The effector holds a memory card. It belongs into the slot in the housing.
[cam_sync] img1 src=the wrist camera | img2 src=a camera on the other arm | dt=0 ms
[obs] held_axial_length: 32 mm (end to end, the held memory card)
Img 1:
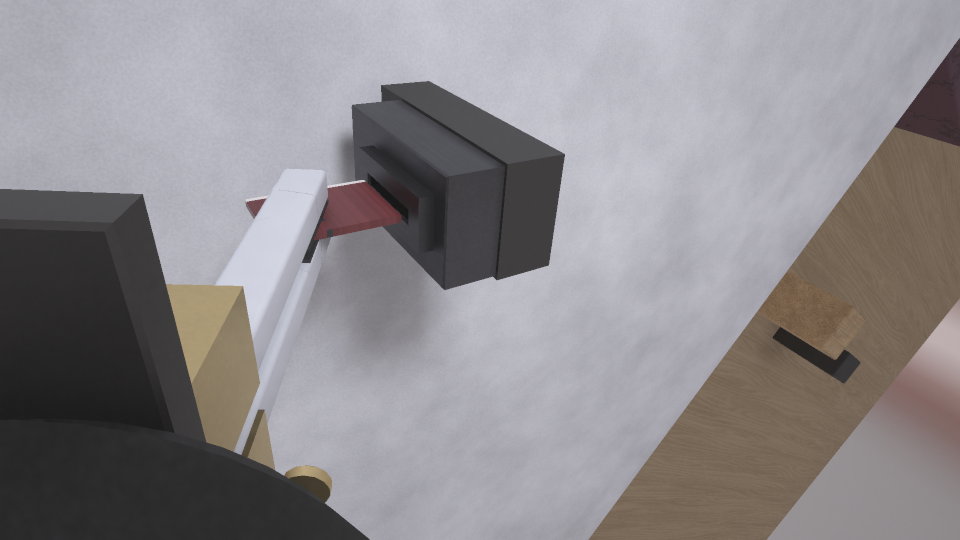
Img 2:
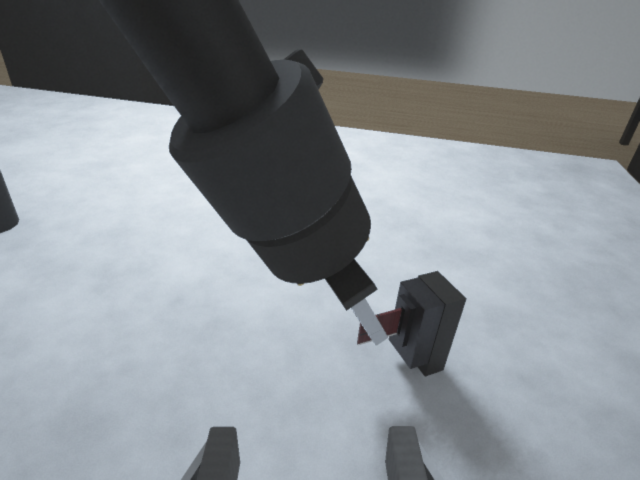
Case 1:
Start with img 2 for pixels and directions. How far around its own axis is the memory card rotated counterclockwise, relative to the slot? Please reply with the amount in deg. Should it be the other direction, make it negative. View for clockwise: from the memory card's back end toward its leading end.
0
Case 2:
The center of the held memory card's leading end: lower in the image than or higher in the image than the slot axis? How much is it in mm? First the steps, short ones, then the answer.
Leading end at (398, 321), slot at (400, 321)
Gap along the axis ≈ 1.8 mm
Pushed straight in, it lands at (400, 320)
Its miss has a component of 0.9 px up in the image
Scale that way ≈ 1.42 px/mm
Offset = 0.9 / 1.42 = 0.6 mm
Final answer: higher, 0.6 mm
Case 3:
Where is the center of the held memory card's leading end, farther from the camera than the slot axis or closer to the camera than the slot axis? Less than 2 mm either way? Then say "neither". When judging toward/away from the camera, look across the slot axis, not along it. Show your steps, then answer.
Img 2: leading end at (398, 321), slot at (400, 321)
Img 1: leading end at (382, 199), slot at (386, 197)
Let g be the gap along the axis, d the offset away from img 2's camera, and s the offset downward in img 2
s ≈ -0.6 mm
In img 2 it looks 1.3 mm out along the axis: 0.88 g + 0.48 d = 1.3
In img 1 it looks 0.3 mm across the axis (down is positive): -0.92 d + 0.4 s = 0.3
Solving: g = 1.8 mm, d = -0.6 mm
Final answer: neither
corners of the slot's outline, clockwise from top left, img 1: (368, 175), (407, 211), (407, 222), (368, 185)
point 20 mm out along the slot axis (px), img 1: (313, 211)
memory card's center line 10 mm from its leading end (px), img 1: (345, 206)
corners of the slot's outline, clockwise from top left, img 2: (402, 307), (404, 310), (398, 335), (396, 332)
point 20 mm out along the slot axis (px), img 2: (376, 328)
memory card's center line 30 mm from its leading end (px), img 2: (361, 331)
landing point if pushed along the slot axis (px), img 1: (388, 198)
